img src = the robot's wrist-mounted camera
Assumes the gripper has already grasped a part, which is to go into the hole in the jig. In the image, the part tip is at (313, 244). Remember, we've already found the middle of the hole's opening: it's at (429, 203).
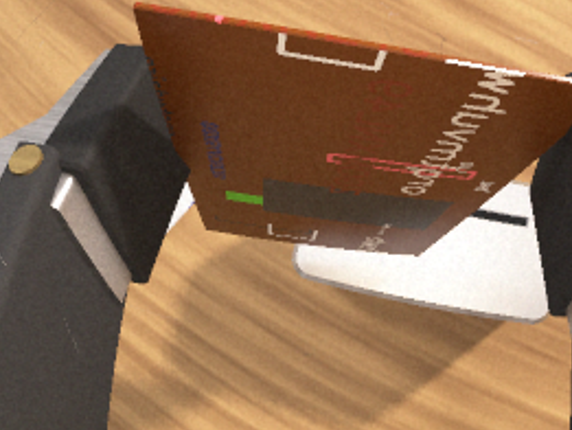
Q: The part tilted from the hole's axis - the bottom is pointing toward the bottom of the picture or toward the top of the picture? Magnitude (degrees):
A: down, 9 deg
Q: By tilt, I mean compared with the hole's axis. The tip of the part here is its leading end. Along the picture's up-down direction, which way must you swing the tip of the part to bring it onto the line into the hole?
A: Upward
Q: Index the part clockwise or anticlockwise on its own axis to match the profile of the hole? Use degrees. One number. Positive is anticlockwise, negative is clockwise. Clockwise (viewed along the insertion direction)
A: -9
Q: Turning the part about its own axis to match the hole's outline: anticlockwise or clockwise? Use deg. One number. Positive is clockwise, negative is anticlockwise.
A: 9
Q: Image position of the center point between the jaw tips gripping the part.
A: (355, 127)
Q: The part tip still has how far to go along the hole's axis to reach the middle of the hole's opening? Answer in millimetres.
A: Can't tell exactly from nearly end-on: probably 0 to 16 mm. A side view would settle it.
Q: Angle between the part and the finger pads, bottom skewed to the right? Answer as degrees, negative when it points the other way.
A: -12
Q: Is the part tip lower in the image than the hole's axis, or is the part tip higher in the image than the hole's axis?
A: lower
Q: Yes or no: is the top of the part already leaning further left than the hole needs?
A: no
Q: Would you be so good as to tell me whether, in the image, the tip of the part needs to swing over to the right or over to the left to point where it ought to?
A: It needs to swing 13° over to the right.
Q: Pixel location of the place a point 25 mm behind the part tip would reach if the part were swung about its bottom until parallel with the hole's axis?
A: (295, 234)
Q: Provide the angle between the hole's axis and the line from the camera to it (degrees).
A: 10 deg
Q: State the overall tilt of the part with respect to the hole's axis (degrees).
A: 16 deg
